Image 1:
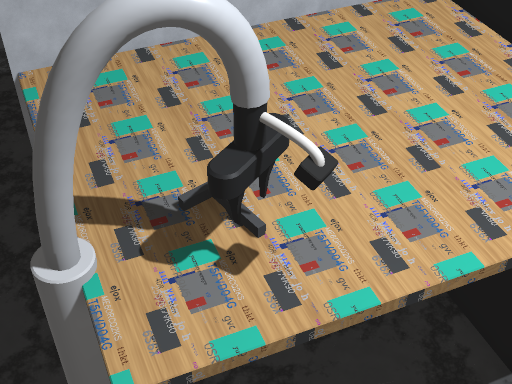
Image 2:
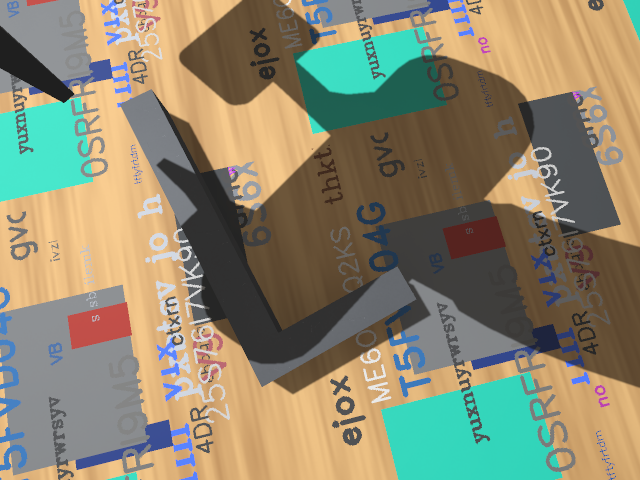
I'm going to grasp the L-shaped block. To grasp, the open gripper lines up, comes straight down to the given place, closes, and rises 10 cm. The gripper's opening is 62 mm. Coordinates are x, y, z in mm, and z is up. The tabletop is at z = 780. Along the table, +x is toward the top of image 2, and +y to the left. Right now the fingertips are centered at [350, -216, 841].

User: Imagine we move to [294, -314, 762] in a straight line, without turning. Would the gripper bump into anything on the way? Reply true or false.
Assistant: true
